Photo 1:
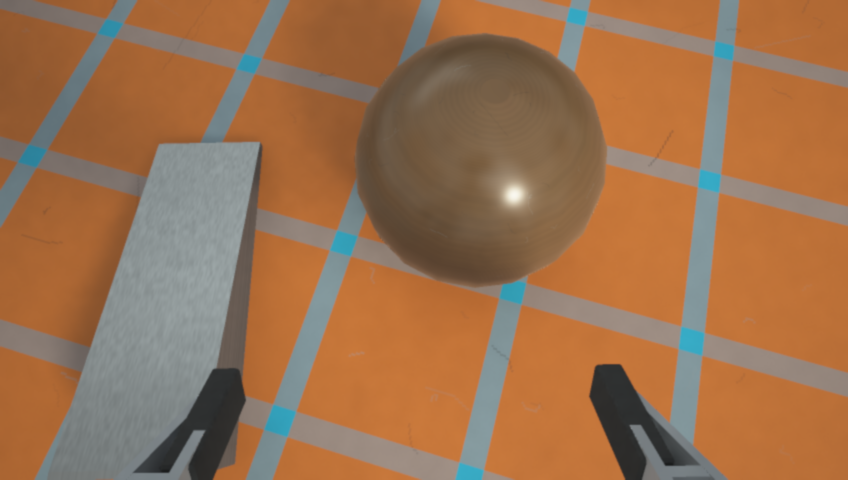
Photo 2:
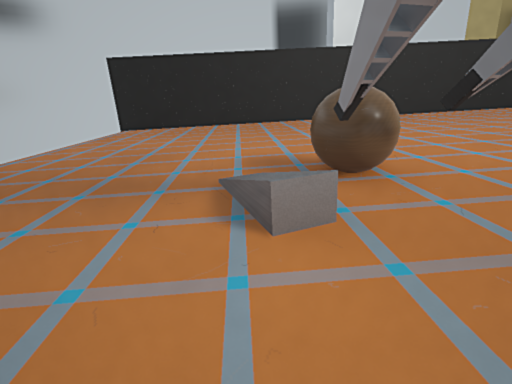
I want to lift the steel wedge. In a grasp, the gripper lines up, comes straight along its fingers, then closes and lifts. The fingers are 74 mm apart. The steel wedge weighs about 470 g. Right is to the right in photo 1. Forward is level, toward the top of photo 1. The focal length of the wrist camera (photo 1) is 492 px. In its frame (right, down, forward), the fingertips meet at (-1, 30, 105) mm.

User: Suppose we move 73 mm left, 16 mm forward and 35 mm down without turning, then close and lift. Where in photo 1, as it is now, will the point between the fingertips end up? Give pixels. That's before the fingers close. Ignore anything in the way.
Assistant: (165, 330)

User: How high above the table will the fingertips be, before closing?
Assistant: 17 mm

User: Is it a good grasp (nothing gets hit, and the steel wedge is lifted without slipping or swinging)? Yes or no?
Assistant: Yes
